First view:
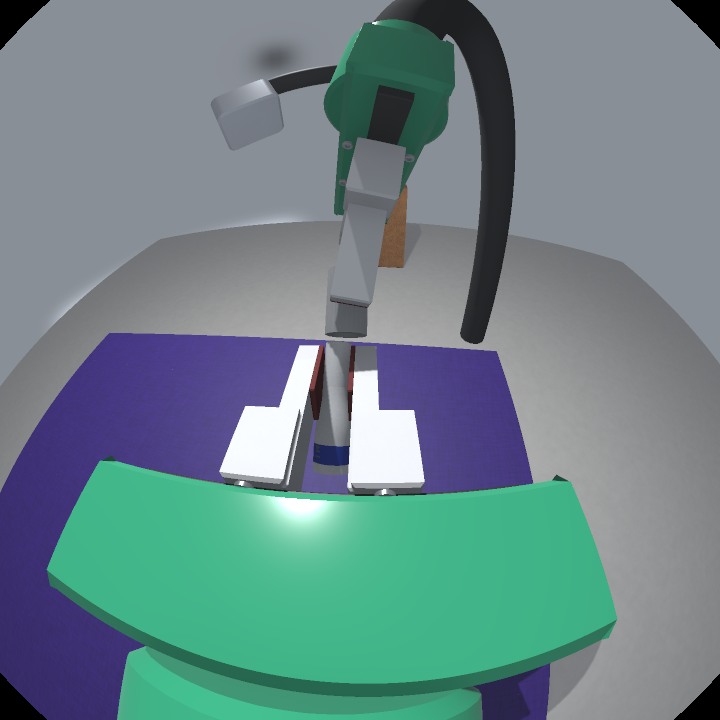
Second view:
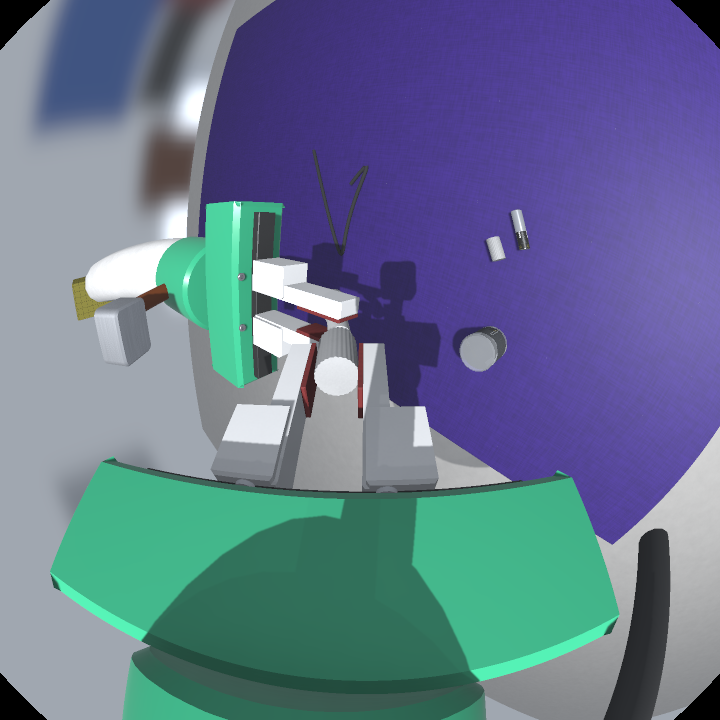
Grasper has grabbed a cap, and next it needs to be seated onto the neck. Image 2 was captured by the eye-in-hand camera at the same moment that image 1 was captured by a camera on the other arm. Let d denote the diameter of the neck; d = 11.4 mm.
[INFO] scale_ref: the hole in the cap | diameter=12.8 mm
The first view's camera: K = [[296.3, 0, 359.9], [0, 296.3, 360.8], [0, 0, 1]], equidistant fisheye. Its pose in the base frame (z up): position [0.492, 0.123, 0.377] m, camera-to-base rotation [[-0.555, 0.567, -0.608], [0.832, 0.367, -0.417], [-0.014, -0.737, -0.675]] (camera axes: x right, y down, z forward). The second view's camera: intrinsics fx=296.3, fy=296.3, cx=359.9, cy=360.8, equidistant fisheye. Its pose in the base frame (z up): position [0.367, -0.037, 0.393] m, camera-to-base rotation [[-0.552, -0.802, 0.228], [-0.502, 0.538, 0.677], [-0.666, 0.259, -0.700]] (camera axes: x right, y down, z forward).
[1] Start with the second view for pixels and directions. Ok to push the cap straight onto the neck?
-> No. Swing the cap's rear end 4° right and 3° away from the camera, pivoting on its leading end. Shift the cap 2 mm right and 2 mm toward the camera. Then slide it straight on.
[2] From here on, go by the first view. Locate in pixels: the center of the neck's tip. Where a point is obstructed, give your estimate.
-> (339, 343)
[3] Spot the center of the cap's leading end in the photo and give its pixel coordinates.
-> (345, 335)
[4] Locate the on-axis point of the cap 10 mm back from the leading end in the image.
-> (346, 312)
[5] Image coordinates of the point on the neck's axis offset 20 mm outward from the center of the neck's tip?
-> (342, 300)
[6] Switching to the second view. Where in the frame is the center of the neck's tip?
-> (340, 336)
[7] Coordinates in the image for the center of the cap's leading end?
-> (337, 345)
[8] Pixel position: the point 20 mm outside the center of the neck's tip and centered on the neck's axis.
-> (344, 357)
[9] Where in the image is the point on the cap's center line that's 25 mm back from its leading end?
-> (337, 371)
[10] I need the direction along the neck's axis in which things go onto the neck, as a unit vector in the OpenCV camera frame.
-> [-0.14, -0.51, 0.85]
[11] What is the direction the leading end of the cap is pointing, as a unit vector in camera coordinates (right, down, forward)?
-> [-0.06, -0.48, 0.88]
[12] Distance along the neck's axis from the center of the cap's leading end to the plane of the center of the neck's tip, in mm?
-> 4 mm
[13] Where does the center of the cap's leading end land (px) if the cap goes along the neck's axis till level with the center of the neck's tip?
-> (336, 341)
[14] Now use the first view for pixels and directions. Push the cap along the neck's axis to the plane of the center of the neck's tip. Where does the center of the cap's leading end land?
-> (345, 343)
